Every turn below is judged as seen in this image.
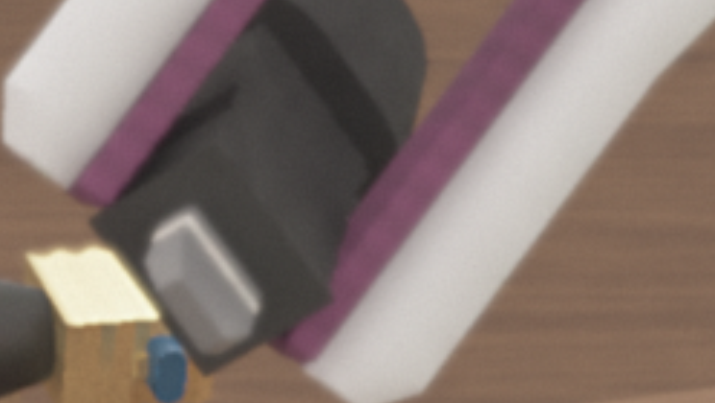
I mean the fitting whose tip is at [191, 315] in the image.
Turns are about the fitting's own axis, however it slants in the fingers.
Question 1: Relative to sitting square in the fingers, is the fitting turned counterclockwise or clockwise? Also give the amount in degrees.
17 deg clockwise
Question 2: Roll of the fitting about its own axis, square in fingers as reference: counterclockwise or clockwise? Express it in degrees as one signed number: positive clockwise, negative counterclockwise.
17
